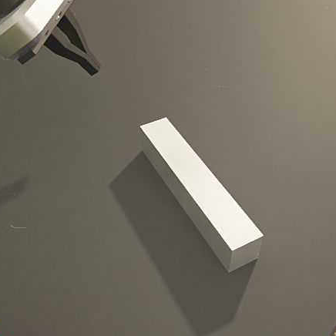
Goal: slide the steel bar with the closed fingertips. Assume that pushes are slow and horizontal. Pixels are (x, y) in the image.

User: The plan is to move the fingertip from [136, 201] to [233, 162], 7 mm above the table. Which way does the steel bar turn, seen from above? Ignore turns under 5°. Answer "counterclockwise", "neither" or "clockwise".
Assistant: clockwise

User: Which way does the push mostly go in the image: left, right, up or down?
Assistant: right
